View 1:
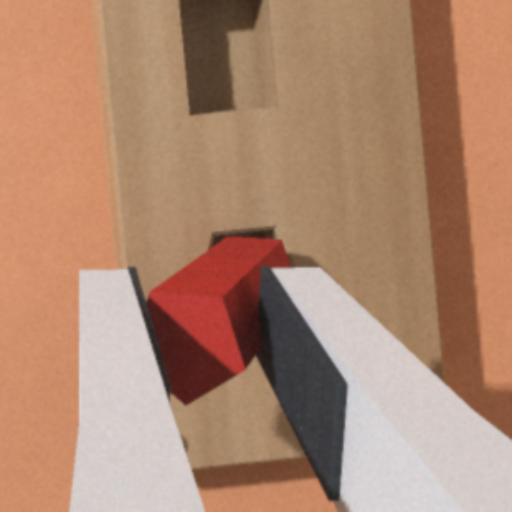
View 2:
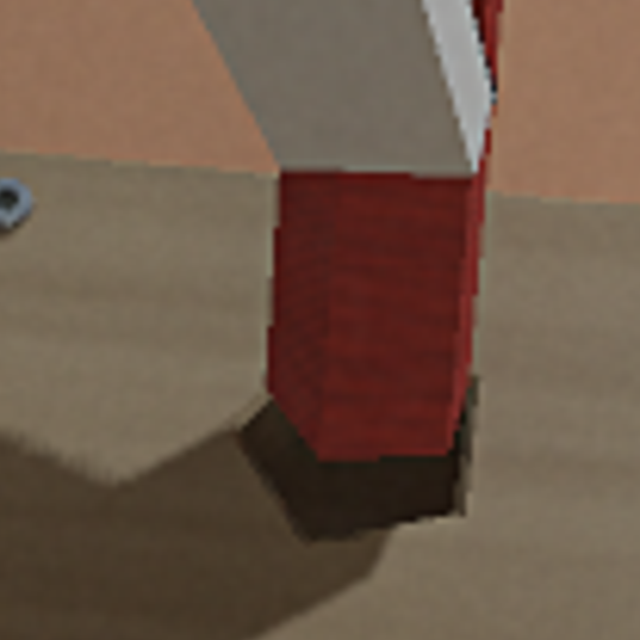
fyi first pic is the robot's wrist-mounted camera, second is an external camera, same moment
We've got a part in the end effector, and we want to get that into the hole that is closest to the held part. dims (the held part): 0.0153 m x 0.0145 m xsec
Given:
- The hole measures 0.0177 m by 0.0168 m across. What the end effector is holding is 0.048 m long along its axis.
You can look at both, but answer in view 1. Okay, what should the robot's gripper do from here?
Swing the part's rear end 26° right, pivoting on its tip. Twist it 5° counterclockwise, as seen from its rear end. Move the part 1 mm down in the image. Then slide it straight in.
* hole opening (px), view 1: (249, 274)
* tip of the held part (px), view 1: (254, 274)
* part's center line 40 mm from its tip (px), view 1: (200, 329)
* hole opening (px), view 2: (361, 436)
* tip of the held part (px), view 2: (371, 404)
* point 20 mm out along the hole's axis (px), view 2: (360, 307)
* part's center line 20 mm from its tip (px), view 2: (388, 182)
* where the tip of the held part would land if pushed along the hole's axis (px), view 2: (371, 433)
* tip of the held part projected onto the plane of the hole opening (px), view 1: (247, 270)
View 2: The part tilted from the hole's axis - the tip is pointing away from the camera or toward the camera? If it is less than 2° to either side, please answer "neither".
toward
